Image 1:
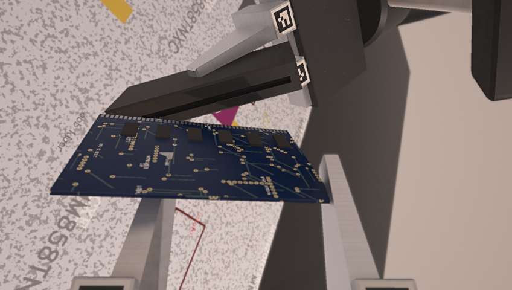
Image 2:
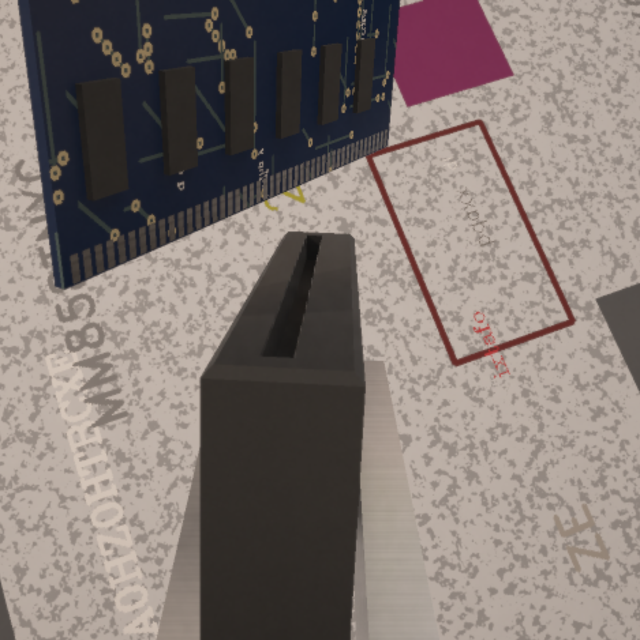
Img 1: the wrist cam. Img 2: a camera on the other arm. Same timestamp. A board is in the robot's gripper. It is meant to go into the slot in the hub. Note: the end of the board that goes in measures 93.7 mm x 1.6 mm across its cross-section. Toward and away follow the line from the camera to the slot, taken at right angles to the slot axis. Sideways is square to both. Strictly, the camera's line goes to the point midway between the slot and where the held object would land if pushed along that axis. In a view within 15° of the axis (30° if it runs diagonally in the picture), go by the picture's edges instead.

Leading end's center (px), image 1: (200, 124)
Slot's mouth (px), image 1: (202, 102)
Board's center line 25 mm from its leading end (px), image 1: (202, 145)
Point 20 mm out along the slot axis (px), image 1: (197, 119)
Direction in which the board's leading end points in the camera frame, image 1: [-0.20, -0.44, 0.88]
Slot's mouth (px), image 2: (302, 273)
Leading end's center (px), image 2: (270, 196)
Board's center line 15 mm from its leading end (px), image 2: (271, 105)
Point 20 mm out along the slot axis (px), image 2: (306, 153)
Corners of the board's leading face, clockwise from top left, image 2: (69, 281), (376, 147), (383, 149), (79, 284)
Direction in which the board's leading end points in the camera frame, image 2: [-0.04, 0.89, 0.45]
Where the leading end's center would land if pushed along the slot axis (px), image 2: (268, 269)
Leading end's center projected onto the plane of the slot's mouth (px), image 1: (203, 113)
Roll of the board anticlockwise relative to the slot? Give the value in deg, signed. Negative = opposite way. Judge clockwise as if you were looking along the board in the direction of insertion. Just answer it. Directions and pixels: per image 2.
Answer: -26
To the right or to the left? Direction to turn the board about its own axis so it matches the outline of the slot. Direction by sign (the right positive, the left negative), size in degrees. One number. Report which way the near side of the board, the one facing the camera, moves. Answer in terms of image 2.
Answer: 26
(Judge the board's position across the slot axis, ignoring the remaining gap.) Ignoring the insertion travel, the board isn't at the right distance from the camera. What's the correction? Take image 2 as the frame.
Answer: Bring it closer to the camera.
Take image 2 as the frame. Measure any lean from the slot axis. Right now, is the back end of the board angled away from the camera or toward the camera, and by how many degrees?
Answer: Toward the camera, 12 degrees
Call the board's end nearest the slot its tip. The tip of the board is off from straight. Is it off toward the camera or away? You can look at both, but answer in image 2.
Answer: away
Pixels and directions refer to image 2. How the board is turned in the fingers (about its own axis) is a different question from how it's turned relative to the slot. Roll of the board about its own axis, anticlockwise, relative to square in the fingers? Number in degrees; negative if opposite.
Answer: -9
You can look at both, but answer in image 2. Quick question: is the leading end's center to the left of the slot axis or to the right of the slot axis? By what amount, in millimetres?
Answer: Left, 5.9 mm
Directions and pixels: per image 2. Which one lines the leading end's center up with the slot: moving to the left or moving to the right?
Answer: Right
